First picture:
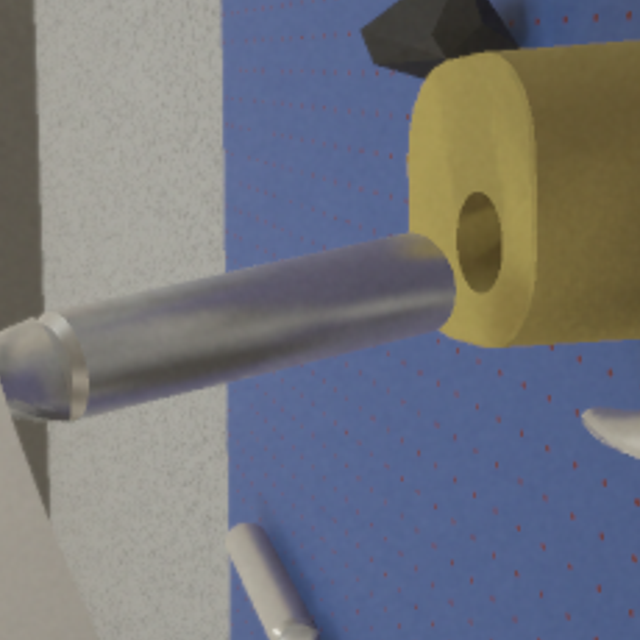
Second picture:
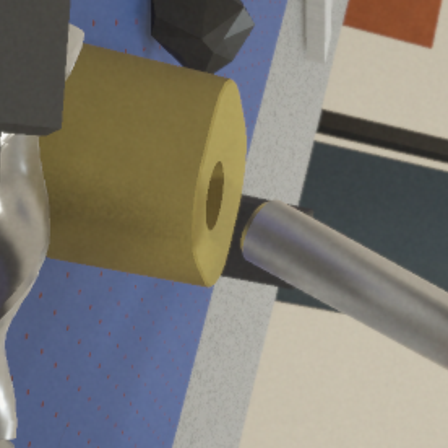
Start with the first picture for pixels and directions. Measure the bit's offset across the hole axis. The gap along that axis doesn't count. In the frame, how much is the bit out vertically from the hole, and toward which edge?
4 mm, toward the bottom edge

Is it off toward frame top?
No

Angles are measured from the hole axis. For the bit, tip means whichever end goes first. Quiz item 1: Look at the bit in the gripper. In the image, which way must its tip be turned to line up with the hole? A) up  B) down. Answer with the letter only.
B

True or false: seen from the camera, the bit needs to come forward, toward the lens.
False

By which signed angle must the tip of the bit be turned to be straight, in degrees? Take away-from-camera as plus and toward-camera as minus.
-21°

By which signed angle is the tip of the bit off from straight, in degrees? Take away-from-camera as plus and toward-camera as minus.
+21°
